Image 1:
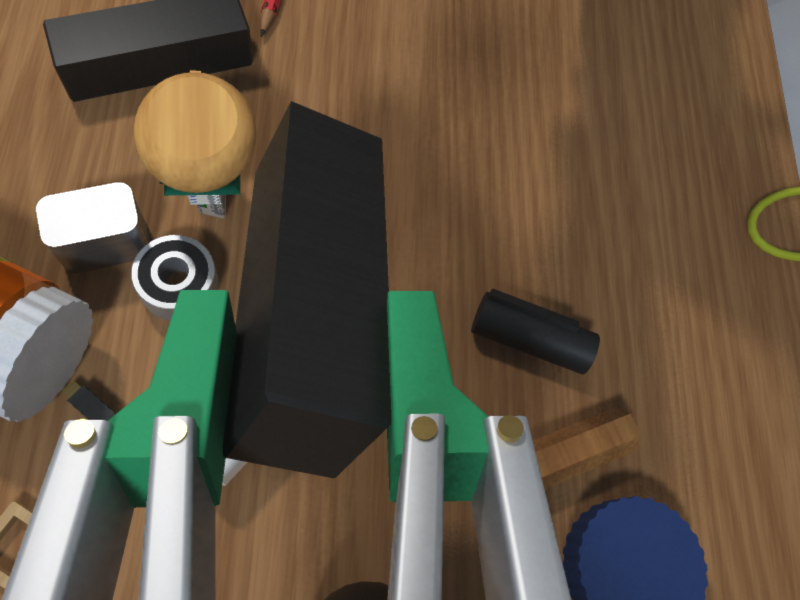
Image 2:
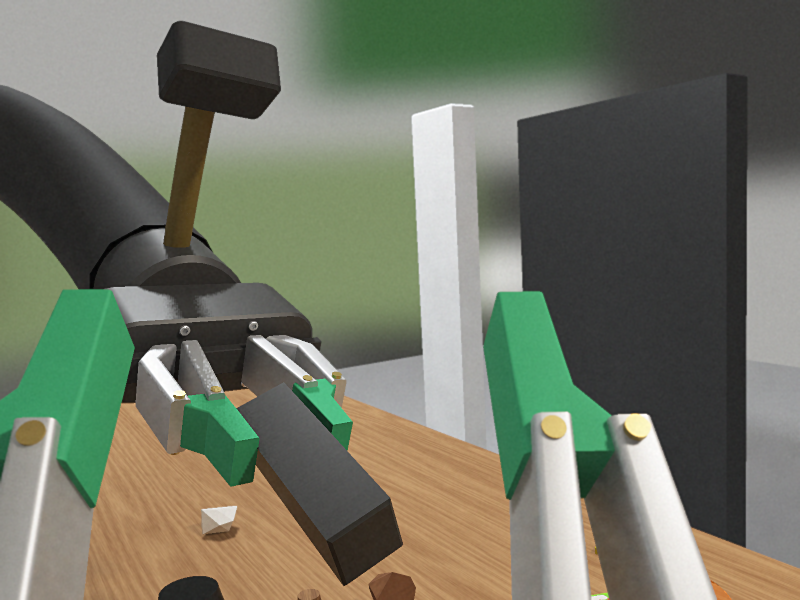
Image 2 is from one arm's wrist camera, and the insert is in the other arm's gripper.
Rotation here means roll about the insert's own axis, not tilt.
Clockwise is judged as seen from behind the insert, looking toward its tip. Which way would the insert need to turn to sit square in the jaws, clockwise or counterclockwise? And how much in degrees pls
Counterclockwise, 25°
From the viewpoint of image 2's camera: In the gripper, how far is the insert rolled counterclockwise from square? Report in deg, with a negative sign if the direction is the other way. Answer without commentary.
25
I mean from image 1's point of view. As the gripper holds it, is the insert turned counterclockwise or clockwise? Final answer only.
Clockwise
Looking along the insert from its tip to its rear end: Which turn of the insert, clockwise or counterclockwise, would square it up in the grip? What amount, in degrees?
Clockwise, 25°
